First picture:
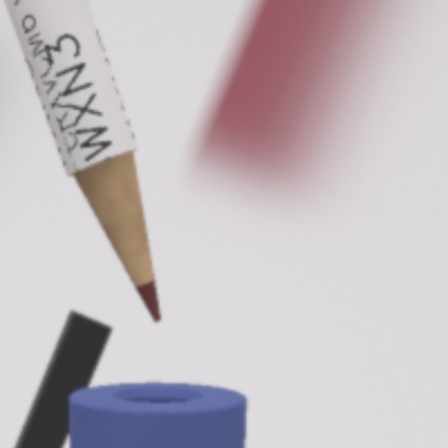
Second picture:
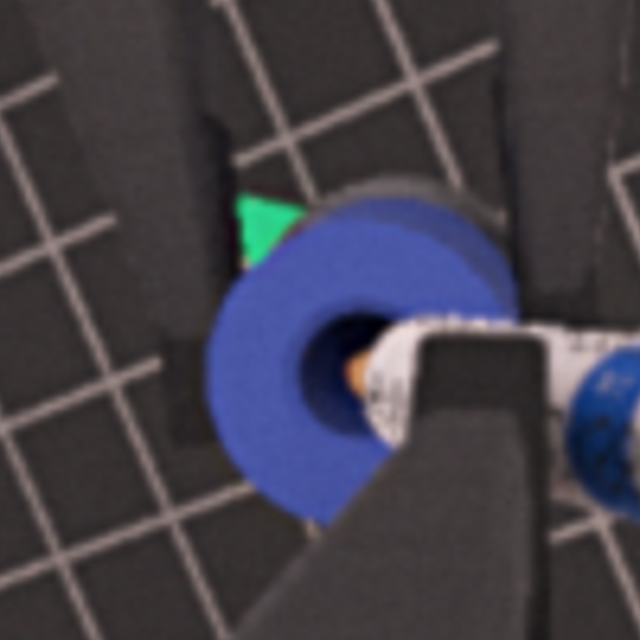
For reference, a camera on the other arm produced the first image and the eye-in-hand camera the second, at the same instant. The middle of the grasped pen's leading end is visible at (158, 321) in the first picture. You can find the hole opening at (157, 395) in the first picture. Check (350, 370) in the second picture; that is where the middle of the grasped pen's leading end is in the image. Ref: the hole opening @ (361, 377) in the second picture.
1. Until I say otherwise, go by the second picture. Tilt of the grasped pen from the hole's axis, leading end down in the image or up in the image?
down
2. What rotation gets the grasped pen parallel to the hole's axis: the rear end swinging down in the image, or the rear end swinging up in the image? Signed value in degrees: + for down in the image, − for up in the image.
3
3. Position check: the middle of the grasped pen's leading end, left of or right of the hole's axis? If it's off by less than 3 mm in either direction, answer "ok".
ok
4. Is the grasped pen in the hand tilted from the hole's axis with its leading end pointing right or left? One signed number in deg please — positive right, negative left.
-20
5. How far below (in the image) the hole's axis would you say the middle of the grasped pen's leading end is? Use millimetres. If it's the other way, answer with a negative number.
-2
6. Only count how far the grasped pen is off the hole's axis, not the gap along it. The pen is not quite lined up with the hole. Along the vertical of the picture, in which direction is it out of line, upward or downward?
Upward
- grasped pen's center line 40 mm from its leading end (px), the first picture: (62, 47)
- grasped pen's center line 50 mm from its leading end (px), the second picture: (549, 411)
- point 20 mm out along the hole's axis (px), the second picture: (342, 407)
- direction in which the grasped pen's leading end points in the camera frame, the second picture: [-0.35, -0.06, 0.94]
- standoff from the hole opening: 11 mm
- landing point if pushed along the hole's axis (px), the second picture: (360, 355)
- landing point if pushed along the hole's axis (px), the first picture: (157, 397)
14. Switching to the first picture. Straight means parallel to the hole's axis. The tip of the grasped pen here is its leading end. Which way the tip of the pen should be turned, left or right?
It should be turned to the left.
